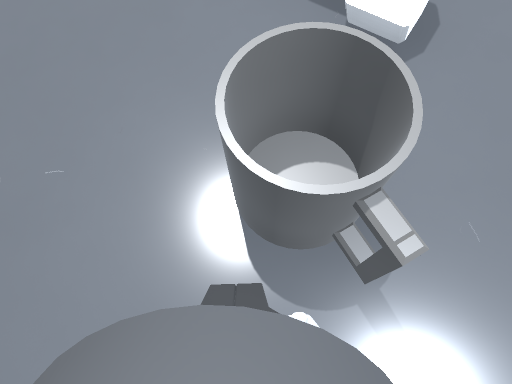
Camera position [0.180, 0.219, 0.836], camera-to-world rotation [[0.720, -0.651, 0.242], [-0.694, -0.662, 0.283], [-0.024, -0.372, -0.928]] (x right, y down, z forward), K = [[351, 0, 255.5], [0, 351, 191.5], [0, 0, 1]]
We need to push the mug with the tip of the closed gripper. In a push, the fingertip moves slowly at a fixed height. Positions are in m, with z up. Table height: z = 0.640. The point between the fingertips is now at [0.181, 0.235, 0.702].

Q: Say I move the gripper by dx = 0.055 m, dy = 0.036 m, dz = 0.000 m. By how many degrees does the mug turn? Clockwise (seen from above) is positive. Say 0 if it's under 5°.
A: 19

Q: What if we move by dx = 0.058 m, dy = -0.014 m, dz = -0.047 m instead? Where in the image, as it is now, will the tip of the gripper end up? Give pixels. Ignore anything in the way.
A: [343, 244]
